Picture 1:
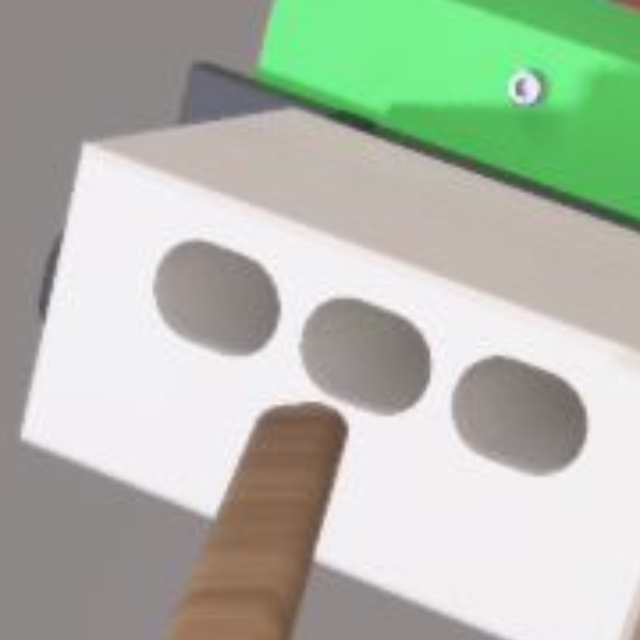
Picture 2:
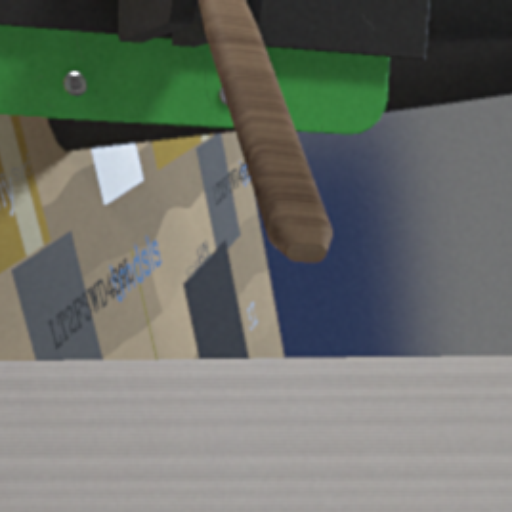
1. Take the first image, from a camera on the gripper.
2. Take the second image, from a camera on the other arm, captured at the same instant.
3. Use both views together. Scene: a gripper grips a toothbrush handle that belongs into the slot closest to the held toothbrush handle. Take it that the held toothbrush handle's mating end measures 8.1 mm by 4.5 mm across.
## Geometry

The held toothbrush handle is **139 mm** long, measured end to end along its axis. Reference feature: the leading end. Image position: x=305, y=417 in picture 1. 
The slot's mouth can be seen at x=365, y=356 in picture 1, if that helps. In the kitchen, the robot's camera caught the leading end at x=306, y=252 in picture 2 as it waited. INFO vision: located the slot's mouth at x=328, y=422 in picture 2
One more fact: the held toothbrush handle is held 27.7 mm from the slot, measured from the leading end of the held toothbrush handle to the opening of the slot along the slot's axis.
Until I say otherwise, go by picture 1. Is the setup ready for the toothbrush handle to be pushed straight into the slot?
Not yet. Tilt the toothbrush handle's rear end 11° toward the top of the picture and 14° away from the viewer, pivoting on its leading end. Twist it 18° clockwise, as seen from its rear end. Move the toothbrush handle 2.7 mm toward the top of the picture and 4.6 mm away from the viewer. Then guide it straight in.
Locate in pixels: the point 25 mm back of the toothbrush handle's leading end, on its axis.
x=273, y=508
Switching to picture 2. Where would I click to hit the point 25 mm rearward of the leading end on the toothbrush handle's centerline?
x=269, y=143
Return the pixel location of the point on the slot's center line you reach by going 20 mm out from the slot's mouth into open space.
x=345, y=301
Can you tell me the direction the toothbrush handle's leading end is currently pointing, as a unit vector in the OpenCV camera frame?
[0.28, 0.71, -0.65]
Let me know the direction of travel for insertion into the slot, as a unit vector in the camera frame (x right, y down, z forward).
[-0.03, 0.73, -0.68]
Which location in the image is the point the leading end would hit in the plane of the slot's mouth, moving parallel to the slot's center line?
x=276, y=414
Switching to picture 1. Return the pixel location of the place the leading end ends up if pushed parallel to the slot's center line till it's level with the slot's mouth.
x=416, y=363
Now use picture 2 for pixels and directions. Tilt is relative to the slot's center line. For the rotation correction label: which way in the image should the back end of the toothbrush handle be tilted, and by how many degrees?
Right, 17°
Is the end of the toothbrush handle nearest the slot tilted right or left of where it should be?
right
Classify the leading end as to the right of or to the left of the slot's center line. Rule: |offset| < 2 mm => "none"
Left
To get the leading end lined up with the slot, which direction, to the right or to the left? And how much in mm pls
5.4 mm right
